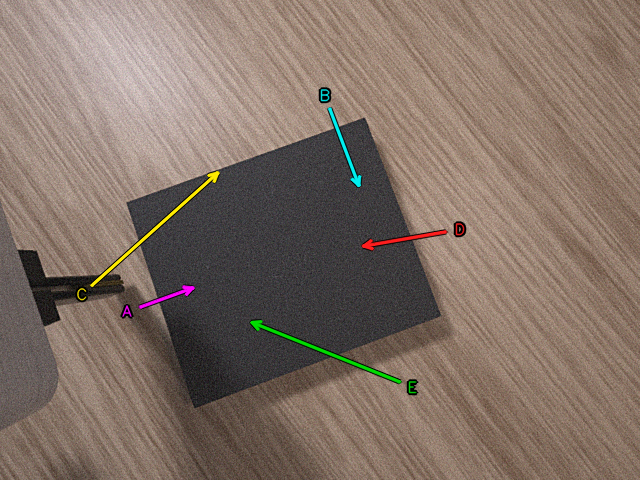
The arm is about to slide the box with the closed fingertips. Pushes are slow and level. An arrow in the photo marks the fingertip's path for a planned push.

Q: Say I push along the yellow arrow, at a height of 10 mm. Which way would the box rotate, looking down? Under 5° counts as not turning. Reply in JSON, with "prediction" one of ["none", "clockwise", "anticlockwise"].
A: {"prediction": "clockwise"}
